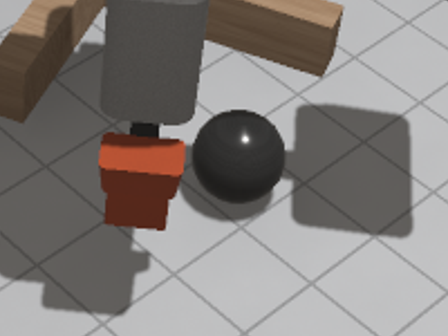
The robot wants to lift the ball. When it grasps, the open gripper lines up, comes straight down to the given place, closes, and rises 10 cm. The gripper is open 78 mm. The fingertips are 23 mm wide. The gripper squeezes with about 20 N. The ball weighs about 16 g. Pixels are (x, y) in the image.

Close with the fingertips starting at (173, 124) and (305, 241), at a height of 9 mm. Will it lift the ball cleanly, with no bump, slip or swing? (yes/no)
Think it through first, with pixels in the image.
Way in: clear.
The fingers overlap it by 28 mm from their tips.
Width at the pads: 36 mm
Once gripped, the pads press on it head-on.
Weight: about 16 g
Center of mass: (238, 156), 3 mm horizontally from the middle of where it's gripped
The pads can hold that.
Answer: yes
